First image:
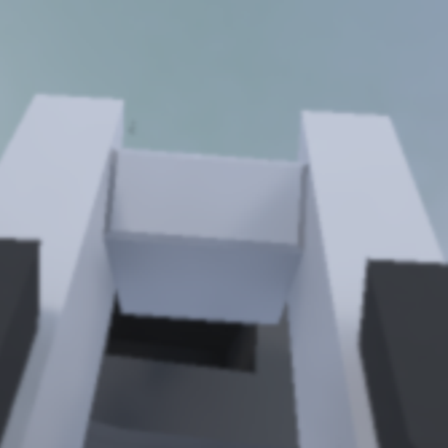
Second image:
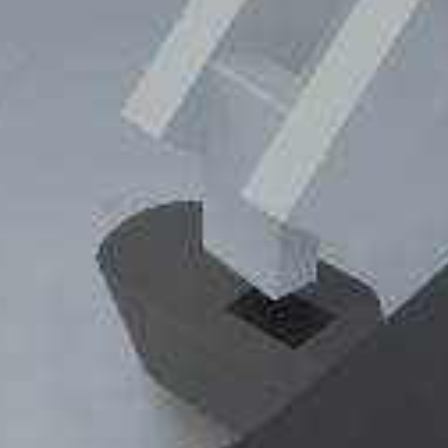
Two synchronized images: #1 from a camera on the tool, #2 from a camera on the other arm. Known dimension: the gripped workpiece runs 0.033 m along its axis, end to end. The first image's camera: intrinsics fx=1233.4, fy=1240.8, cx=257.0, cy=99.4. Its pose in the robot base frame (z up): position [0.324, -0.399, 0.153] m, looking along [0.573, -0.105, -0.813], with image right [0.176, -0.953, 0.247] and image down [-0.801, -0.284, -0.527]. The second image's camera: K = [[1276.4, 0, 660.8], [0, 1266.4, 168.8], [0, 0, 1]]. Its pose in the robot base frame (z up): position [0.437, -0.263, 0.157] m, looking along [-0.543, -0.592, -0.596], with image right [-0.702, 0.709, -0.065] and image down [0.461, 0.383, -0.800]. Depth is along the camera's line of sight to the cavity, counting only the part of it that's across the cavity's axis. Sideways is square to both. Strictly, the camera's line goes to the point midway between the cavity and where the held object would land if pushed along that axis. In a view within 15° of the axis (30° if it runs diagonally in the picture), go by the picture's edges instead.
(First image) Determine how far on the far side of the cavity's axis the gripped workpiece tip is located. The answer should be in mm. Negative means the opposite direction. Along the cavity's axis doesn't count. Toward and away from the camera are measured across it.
+0.8
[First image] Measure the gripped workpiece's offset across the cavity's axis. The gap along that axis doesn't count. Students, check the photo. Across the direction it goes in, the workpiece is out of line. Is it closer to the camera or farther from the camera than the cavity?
Farther
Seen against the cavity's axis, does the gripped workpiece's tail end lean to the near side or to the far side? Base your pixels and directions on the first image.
Near side
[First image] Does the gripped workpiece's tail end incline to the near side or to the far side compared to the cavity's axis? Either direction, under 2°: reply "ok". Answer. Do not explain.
Near side
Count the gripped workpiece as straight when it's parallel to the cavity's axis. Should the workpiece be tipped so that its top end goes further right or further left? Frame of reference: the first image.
right
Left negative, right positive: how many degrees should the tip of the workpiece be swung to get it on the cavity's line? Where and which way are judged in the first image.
-5°
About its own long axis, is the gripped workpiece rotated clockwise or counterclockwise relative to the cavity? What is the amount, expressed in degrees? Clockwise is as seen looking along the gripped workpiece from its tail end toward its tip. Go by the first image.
0°
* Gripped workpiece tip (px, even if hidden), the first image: (203, 283)
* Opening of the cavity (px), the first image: (183, 328)
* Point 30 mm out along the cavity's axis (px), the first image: (247, 205)
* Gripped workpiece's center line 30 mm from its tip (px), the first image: (206, 207)
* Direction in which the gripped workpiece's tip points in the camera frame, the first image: [-0.05, 0.35, 0.94]
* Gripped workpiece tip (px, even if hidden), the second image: (258, 265)
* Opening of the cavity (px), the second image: (279, 312)
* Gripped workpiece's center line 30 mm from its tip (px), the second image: (269, 96)
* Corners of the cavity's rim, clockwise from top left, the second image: (222, 308), (265, 277), (337, 316), (295, 349)
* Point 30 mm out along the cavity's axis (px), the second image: (227, 157)
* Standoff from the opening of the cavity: 10.3 mm
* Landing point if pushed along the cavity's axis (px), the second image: (275, 315)
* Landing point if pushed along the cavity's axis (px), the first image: (183, 320)
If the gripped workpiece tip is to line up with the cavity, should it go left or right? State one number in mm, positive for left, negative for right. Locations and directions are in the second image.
-0.8
